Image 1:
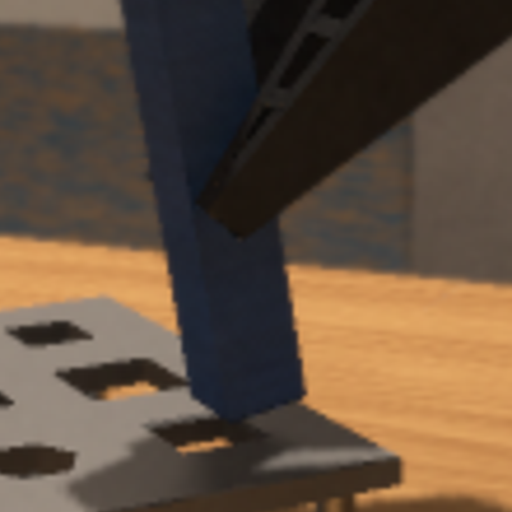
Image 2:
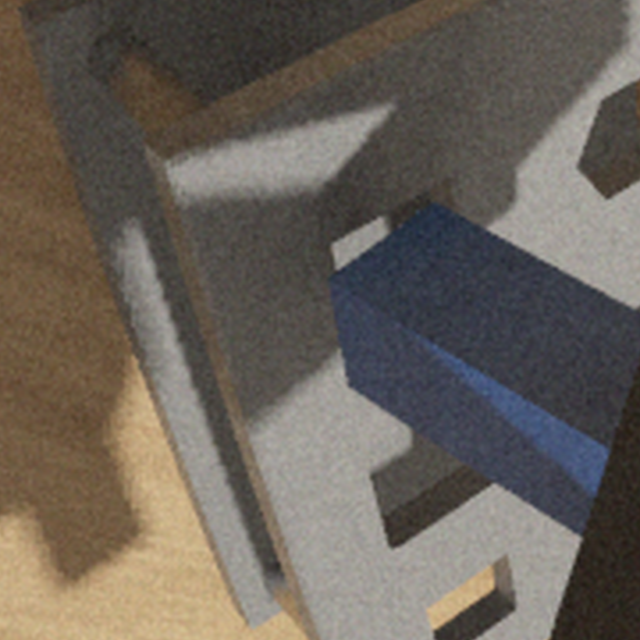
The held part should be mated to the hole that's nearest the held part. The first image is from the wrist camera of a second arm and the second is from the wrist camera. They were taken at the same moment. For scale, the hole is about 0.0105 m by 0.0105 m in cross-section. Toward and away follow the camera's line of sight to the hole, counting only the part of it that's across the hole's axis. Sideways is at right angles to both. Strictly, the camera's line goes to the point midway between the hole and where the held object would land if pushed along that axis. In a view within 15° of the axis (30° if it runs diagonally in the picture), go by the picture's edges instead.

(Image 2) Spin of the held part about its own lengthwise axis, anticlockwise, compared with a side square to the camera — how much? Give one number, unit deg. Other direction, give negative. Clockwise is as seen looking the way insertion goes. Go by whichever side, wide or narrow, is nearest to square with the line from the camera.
-35
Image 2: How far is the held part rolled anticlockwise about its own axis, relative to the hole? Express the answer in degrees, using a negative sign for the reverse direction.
-3
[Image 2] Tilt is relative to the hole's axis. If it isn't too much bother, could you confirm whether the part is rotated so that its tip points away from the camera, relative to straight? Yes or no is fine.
No
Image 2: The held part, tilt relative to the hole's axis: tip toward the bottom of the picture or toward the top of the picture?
Down
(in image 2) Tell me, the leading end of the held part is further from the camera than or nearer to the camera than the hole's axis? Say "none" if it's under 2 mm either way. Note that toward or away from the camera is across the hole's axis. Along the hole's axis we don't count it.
Nearer
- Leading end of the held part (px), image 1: (249, 400)
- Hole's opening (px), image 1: (205, 430)
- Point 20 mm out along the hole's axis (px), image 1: (204, 265)
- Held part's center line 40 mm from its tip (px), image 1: (192, 70)
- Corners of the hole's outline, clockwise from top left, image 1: (145, 424), (223, 411), (266, 436), (186, 450)
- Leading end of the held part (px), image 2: (384, 291)
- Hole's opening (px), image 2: (405, 267)
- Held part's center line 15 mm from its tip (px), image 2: (549, 389)
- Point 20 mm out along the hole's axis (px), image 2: (582, 418)
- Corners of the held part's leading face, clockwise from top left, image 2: (329, 276), (424, 208), (435, 304), (346, 372)
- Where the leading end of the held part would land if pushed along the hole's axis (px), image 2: (353, 262)
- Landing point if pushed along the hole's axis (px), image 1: (248, 432)
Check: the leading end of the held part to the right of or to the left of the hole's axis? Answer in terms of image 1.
Right
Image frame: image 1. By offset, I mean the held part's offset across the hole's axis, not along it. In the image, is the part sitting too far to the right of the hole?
Yes
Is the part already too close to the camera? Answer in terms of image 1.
Yes
